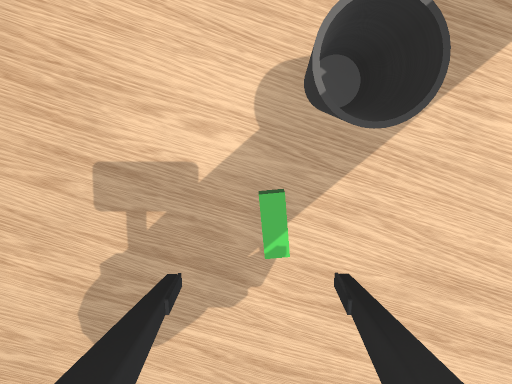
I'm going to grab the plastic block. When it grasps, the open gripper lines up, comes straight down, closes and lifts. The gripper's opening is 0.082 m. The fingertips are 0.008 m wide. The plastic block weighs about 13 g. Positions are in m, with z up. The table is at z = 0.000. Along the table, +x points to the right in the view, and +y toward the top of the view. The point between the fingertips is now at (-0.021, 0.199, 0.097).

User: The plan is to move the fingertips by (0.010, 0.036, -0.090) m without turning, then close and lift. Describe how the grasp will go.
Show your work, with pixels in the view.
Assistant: Open fingertips: (219, 181) and (321, 181)
Their height above the table: 0.006 m
Way in: clear.
Between the pads: nothing. They close 0.003 m to the side of it.
Answer: The fingers miss it, and close on air.

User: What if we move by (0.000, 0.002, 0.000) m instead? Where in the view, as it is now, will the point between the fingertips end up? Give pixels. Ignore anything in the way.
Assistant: (257, 275)

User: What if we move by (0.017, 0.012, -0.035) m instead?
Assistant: (283, 235)

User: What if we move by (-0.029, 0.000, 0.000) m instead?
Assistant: (204, 279)

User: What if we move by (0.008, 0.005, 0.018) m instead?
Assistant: (275, 289)

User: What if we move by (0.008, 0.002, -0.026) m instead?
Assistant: (271, 254)

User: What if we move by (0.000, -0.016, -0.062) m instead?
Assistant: (257, 256)

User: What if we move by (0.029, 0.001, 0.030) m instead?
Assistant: (323, 311)

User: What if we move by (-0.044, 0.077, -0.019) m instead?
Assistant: (177, 131)
